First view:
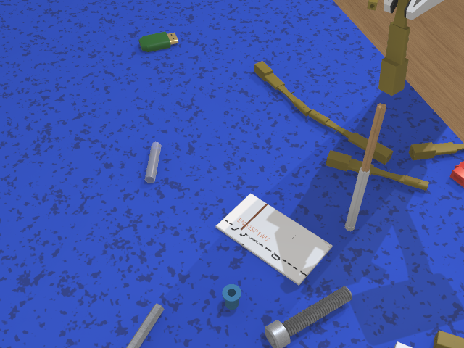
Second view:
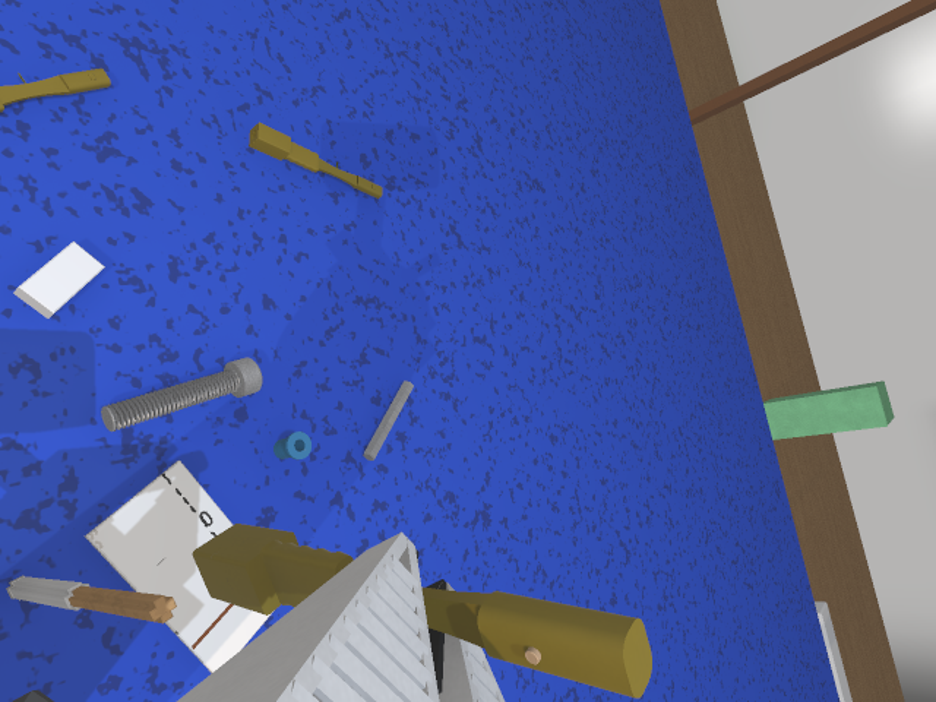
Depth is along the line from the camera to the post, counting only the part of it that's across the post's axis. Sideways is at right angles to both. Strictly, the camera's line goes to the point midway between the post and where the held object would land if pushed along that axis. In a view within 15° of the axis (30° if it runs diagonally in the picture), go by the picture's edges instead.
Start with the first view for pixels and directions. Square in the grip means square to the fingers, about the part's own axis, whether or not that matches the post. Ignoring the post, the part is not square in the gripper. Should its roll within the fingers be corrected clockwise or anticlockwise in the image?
Anticlockwise

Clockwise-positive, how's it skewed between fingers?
+19°

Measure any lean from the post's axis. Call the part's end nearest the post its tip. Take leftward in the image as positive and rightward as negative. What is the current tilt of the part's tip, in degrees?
-6°

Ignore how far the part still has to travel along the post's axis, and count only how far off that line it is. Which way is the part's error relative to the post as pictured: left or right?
Right

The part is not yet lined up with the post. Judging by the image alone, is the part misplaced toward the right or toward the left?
Toward the right

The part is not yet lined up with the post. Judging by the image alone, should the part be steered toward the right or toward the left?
Toward the left

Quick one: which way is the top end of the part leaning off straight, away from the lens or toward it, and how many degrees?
Away from the lens, 4°

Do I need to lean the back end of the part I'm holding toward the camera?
Yes.

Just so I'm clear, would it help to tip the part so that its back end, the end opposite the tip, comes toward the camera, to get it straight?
Yes

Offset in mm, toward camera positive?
11 mm

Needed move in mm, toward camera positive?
-11 mm

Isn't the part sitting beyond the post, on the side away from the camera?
No
